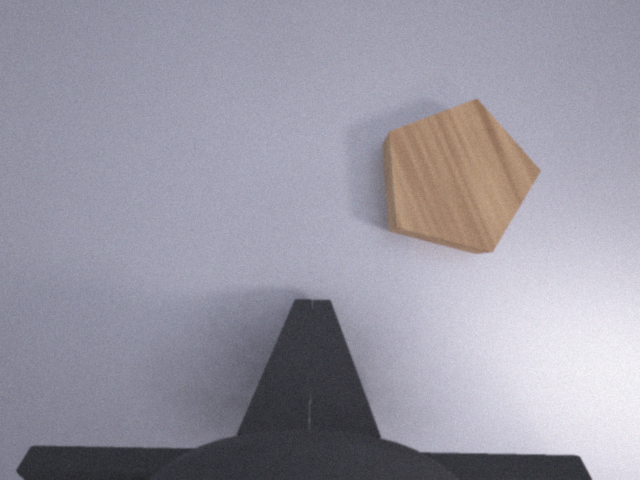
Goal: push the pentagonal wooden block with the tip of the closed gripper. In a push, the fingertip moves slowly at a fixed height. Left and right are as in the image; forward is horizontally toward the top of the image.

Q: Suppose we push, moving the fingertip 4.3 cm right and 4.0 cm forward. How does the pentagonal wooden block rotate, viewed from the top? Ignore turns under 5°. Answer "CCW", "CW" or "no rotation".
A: no rotation
